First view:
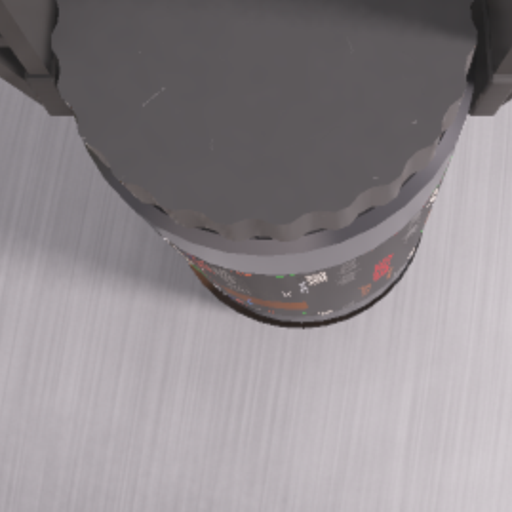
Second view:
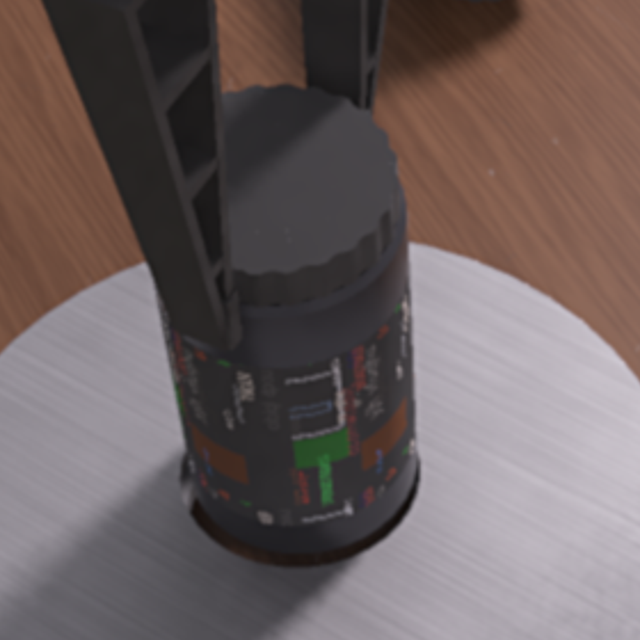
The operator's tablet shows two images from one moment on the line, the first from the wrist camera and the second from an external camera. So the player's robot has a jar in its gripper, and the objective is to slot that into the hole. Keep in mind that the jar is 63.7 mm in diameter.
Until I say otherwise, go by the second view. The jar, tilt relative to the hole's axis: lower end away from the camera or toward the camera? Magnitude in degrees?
Away, 4°

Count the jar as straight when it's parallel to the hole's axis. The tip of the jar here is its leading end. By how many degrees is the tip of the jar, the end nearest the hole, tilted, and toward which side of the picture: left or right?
2° to the right

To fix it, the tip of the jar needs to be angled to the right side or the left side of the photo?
It needs to be angled to the left side.

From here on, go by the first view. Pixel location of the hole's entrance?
(299, 201)

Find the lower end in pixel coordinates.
(303, 202)

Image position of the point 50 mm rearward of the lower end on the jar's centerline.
(291, 148)

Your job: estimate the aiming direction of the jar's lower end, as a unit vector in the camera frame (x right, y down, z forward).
[0.08, 0.28, 0.96]

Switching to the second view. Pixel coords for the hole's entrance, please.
(300, 471)

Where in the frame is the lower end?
(304, 461)

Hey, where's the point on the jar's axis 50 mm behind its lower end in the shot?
(291, 352)

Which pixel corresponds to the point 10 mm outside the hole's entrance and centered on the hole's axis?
(299, 448)

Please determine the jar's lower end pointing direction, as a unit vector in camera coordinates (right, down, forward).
[0.03, 0.57, 0.82]

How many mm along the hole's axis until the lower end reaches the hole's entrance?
4 mm

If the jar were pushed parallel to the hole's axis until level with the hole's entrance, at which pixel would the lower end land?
(304, 470)

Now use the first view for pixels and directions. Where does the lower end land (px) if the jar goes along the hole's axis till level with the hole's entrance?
(302, 205)

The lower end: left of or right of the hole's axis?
Right

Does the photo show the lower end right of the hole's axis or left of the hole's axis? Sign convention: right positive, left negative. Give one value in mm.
+1
